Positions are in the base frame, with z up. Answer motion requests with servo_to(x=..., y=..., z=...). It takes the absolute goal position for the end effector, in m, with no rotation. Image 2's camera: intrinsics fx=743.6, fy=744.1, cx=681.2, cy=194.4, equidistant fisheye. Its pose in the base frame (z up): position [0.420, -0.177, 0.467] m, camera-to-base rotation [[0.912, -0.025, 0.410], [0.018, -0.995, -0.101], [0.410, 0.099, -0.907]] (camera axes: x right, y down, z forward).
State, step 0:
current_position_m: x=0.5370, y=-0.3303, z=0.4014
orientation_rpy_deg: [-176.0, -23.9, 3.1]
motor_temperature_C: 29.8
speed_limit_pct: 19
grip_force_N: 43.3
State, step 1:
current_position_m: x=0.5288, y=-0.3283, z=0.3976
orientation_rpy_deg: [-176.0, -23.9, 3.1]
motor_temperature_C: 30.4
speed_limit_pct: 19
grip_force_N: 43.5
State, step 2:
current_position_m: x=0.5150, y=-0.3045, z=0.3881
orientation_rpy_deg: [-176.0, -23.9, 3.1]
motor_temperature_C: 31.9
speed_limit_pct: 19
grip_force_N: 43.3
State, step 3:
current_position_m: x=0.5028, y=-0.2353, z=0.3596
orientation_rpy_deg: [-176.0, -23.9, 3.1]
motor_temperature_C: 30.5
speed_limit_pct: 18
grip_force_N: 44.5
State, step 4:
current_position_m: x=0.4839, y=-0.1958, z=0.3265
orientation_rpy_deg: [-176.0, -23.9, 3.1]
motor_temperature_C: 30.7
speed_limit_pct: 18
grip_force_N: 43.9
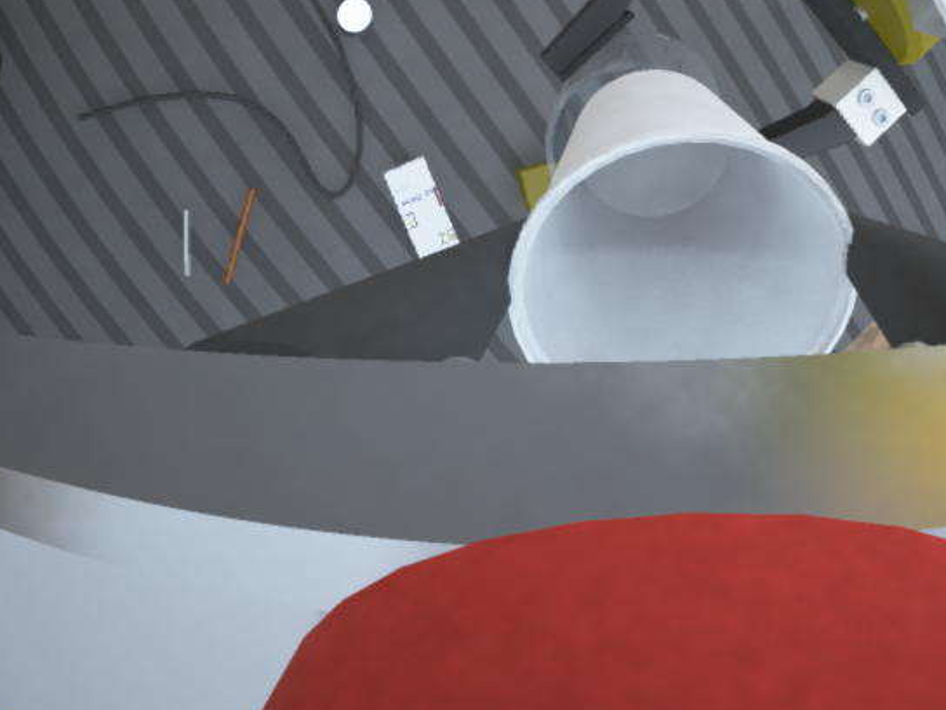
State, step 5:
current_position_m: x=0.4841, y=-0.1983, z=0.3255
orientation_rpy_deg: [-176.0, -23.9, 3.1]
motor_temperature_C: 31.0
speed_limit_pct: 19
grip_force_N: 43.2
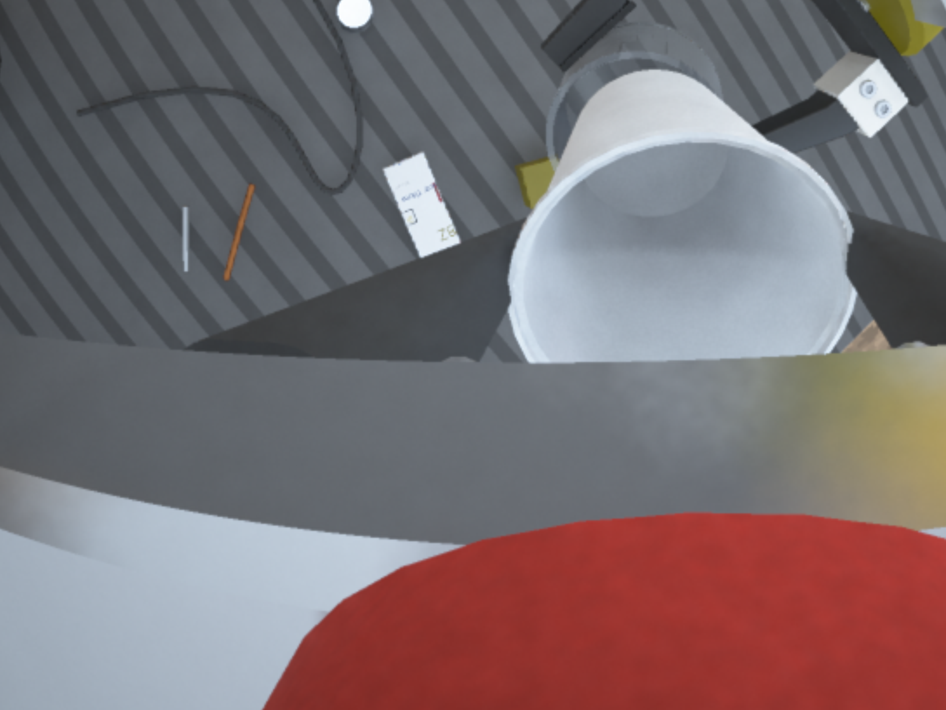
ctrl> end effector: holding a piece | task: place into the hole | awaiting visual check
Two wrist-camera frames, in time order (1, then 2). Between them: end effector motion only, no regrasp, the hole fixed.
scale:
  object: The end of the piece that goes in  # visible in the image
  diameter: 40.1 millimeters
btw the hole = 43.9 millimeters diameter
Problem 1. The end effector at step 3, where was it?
x=0.5028, y=-0.2353, z=0.3596

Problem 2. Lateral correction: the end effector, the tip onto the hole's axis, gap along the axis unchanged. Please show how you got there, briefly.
Now at x=0.4841, y=-0.1983, z=0.3255
Move by x=-0.0038, y=-0.0008, z=-0.0019
x: 0.4841 - 0.0038 = 0.4803
y: -0.1983 - 0.0008 = -0.1991
z: 0.3255 - 0.0019 = 0.3236
Final answer: servo_to(x=0.4803, y=-0.1991, z=0.3236)
